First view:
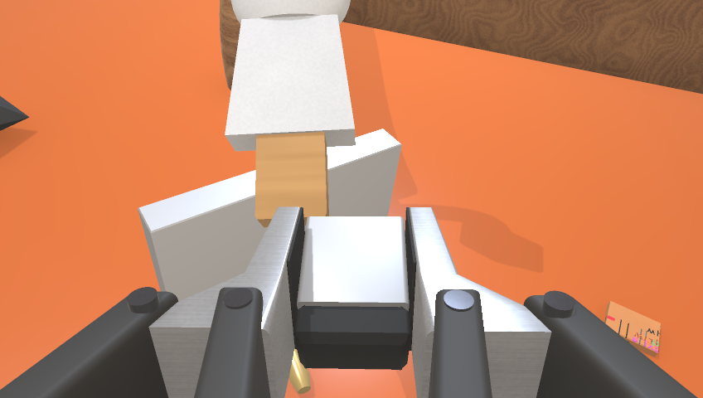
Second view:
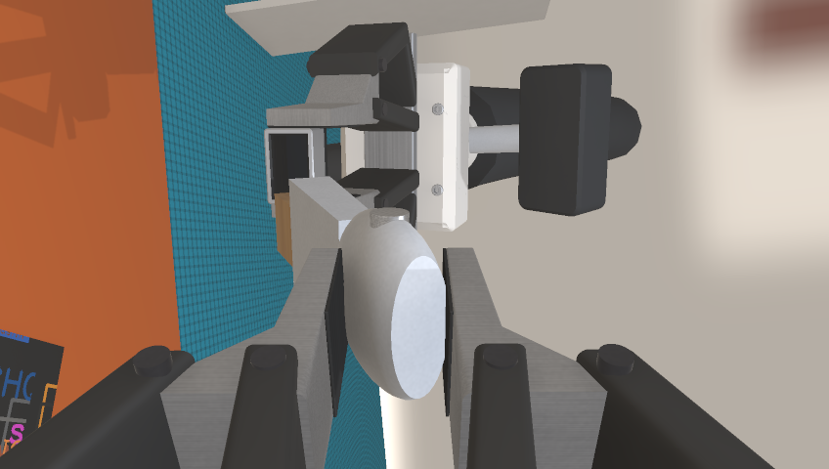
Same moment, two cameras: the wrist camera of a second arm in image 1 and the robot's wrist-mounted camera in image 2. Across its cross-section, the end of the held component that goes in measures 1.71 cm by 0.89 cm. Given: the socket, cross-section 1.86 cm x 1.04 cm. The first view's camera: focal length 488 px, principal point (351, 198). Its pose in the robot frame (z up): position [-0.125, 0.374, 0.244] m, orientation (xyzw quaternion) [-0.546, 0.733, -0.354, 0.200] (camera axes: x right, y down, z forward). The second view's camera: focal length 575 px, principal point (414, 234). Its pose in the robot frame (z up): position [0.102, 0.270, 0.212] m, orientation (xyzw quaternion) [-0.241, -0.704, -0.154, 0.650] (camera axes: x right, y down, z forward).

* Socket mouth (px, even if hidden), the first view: (355, 234)
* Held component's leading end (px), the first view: (293, 222)
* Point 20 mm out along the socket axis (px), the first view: (357, 176)
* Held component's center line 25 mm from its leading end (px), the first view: (292, 129)
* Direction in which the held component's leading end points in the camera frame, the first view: [0.04, 0.96, -0.28]
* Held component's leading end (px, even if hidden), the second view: (290, 220)
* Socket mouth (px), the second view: (289, 167)
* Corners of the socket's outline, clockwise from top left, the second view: (270, 135), (305, 135), (308, 197), (273, 198)
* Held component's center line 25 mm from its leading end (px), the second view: (315, 241)
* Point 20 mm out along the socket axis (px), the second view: (273, 174)
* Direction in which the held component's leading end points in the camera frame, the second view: [-0.45, -0.24, 0.86]
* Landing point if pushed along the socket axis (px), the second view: (292, 218)
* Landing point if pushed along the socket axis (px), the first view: (291, 233)
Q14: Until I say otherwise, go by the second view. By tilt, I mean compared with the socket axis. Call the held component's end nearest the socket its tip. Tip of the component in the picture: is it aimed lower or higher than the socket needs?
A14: higher
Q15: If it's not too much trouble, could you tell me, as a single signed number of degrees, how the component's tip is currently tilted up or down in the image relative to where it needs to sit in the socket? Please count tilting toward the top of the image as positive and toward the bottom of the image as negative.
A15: +3.2°
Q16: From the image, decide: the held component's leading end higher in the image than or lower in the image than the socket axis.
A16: Lower
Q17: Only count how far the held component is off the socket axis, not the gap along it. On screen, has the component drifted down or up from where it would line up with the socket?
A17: Down
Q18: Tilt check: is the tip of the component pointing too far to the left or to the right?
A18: left
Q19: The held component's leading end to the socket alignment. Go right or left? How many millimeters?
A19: 0.3 mm left
